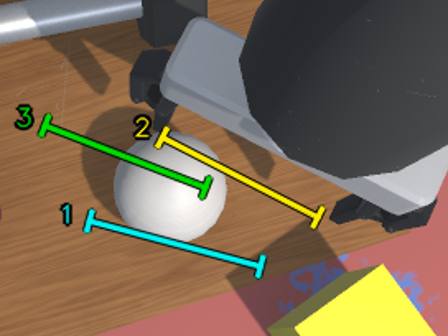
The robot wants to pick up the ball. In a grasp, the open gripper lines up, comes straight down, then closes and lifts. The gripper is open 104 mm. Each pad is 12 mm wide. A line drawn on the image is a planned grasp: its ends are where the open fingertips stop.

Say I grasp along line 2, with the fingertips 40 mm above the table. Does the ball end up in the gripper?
No.
